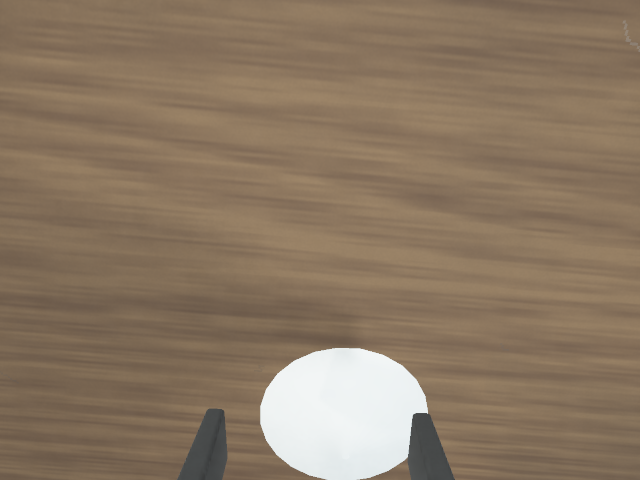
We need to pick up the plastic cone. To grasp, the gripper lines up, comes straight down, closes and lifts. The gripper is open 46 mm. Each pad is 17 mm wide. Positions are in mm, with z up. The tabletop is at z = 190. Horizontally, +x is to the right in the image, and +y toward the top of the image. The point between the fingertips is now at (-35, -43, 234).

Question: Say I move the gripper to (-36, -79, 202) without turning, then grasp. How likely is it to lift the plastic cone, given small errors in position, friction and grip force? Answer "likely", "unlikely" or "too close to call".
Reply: unlikely

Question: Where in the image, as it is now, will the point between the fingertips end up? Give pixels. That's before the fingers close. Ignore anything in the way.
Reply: (316, 447)

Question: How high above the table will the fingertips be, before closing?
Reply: 12 mm

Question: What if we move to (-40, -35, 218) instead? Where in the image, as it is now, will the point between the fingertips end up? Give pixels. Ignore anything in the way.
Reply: (299, 370)

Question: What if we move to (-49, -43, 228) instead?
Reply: (266, 418)
